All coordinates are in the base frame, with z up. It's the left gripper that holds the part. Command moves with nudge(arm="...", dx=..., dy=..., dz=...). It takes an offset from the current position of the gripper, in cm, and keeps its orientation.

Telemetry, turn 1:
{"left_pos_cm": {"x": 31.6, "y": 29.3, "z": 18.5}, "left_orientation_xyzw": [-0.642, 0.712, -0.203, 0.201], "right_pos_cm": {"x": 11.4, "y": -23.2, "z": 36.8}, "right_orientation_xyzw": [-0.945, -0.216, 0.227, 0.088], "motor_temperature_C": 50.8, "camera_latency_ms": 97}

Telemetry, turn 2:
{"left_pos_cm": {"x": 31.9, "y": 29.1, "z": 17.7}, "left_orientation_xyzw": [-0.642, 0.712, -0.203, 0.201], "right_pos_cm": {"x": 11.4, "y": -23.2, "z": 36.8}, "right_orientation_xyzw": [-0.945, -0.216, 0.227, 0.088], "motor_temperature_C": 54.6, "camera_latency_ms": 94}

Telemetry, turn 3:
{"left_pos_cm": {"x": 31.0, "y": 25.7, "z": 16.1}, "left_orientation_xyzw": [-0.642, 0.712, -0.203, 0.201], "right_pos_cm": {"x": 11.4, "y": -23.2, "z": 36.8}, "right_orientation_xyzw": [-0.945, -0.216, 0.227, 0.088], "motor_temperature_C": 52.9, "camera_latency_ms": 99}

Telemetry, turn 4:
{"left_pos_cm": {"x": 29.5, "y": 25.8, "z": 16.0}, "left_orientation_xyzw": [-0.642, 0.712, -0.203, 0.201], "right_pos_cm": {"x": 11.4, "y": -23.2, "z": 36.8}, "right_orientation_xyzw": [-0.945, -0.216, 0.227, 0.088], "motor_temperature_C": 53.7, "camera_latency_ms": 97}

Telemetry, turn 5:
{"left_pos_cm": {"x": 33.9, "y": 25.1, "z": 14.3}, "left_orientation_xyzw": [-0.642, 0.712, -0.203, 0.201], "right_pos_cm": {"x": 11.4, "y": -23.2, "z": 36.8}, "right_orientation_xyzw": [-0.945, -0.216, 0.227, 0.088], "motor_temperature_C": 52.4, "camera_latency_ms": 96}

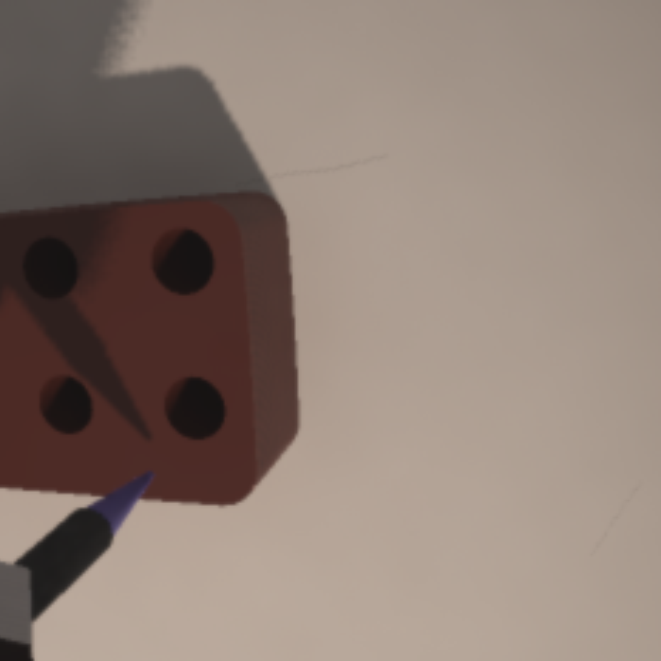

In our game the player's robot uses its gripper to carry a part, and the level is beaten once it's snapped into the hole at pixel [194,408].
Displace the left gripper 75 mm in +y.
nudge(arm="left", dx=0.0, dy=7.5, dz=0.0)
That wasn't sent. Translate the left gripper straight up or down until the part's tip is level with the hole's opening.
nudge(arm="left", dx=0.0, dy=0.0, dz=-0.8)
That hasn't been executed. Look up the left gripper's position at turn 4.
{"x": 29.5, "y": 25.8, "z": 16.0}
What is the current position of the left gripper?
{"x": 33.9, "y": 25.1, "z": 14.3}
